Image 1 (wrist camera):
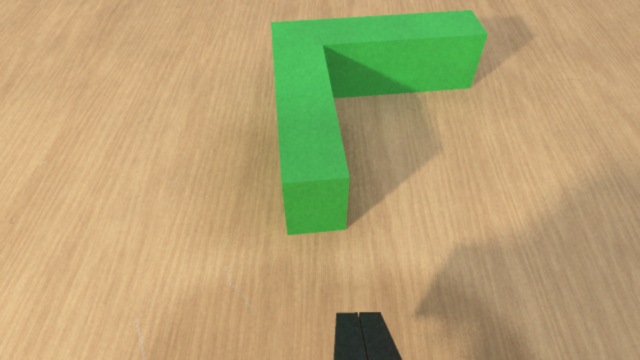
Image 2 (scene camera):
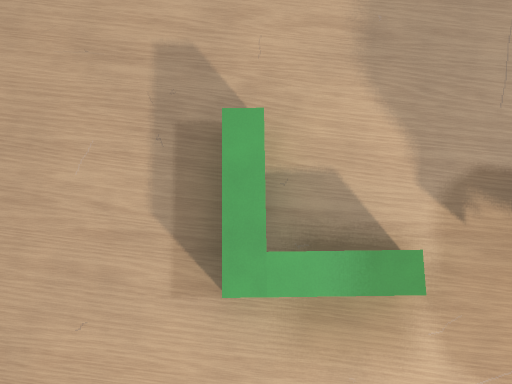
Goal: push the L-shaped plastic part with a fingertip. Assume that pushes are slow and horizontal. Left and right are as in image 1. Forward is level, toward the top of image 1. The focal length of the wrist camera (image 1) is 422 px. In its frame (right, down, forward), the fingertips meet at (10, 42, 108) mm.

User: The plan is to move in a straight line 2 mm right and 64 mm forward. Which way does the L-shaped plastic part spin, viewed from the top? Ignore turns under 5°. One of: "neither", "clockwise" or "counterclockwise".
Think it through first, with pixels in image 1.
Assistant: The push goes from (358, 342) to (354, 159).
In image 1, it goes mostly up.
The center of mass is at (347, 86). Projected to the push's height, it's at (348, 69).
The push's line passes through the center of mass.
Pushing up, through the center of mass, slides it with almost no turn.
Answer: neither
